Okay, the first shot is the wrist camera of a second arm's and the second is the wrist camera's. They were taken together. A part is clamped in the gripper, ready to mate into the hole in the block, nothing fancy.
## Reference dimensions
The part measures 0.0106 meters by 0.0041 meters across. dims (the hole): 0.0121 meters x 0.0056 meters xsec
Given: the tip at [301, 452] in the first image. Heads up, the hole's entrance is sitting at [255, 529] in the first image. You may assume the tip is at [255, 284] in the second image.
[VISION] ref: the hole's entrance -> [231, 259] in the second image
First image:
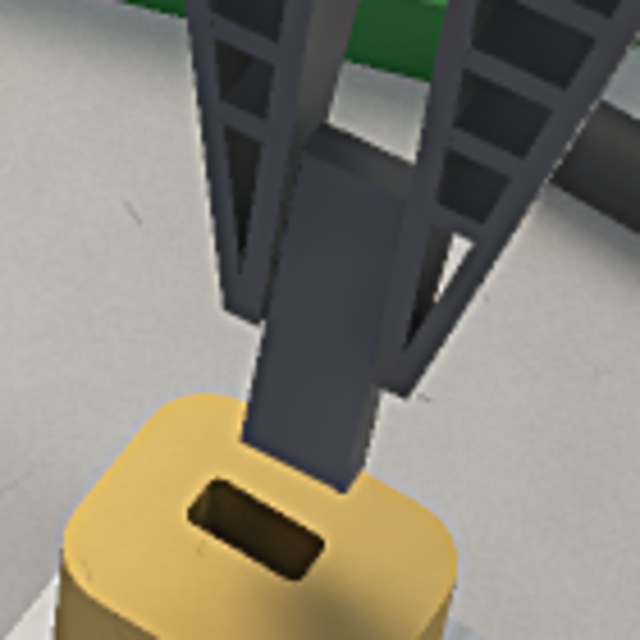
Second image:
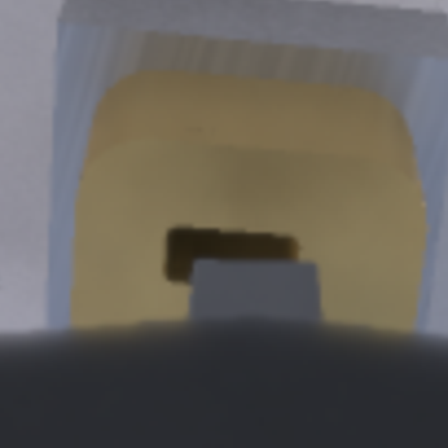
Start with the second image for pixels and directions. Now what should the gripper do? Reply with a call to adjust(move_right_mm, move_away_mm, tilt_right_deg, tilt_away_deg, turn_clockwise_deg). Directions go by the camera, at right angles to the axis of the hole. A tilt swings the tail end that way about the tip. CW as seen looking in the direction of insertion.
adjust(-2.1, 2.3, 0, 6, 4)
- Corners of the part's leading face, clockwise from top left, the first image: [259, 410], [366, 464], [345, 495], [237, 440]
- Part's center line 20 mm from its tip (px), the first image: [338, 295]
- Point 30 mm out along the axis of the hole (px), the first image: [291, 325]
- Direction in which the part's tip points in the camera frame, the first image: [-0.15, 0.79, 0.59]
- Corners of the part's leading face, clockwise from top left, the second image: [193, 259], [318, 262], [317, 308], [192, 306]
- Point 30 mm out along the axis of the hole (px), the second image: [227, 414]
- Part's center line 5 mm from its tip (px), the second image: [255, 302]
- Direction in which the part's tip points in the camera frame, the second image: [-0.09, -0.35, 0.93]
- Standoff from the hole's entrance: 10.5 mm
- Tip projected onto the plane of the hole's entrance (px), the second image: [255, 236]
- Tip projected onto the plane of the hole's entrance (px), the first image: [289, 521]

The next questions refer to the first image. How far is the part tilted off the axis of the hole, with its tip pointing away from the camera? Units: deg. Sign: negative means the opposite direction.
-6.1

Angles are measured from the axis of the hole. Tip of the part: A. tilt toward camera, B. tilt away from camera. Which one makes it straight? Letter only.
B

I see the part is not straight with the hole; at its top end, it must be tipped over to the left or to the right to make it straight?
It must be tipped to the left.

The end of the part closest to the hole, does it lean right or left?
It leans left.
